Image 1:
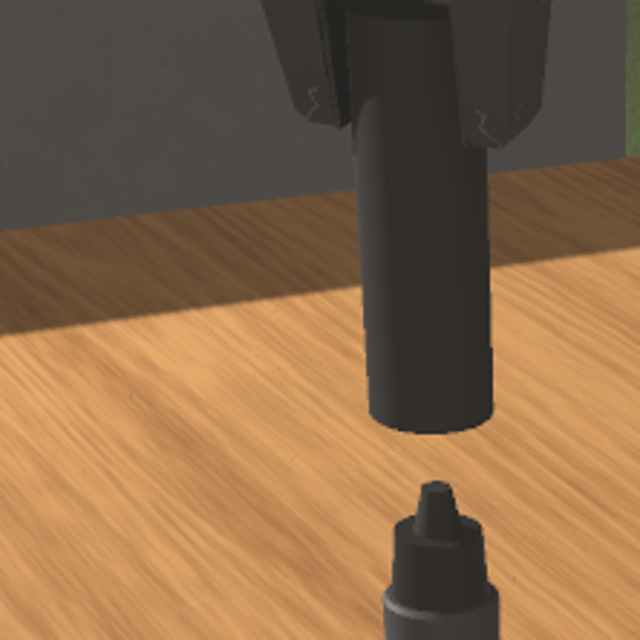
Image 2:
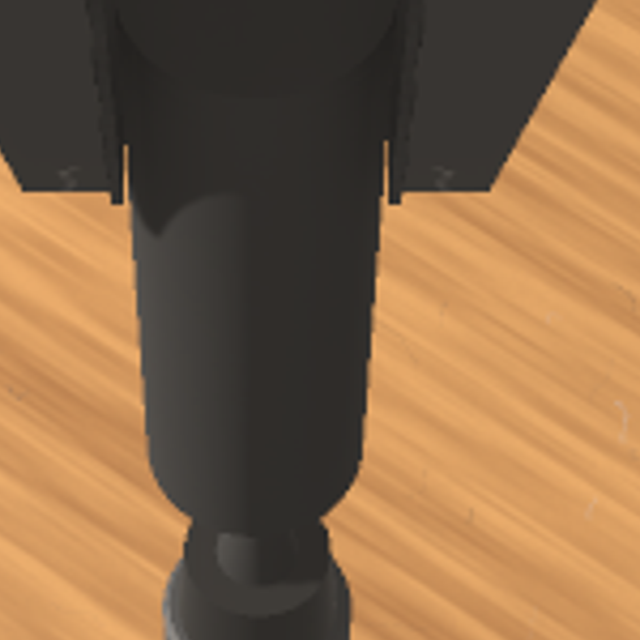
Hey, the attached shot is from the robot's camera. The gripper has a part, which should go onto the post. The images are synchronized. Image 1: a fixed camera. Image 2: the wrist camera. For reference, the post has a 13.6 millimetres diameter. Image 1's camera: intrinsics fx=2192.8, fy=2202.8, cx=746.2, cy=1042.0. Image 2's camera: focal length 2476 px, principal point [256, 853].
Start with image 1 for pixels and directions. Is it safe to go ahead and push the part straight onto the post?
Yes. It's lined up and straight, so push it straight on.
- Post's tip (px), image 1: [436, 486]
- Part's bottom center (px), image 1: [431, 412]
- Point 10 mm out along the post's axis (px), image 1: [433, 415]
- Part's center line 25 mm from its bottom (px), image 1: [423, 220]
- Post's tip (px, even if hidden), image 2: [257, 512]
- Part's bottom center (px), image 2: [255, 444]
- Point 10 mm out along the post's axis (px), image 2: [257, 446]
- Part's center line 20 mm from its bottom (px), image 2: [255, 290]
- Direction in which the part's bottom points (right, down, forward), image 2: [0.00, 0.38, 0.92]
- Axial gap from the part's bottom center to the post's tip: 10.3 mm
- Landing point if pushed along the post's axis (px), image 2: [255, 512]
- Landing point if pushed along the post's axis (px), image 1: [434, 486]

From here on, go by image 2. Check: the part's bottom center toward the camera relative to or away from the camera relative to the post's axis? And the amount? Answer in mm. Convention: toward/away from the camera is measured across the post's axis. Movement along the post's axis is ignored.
0.0 mm
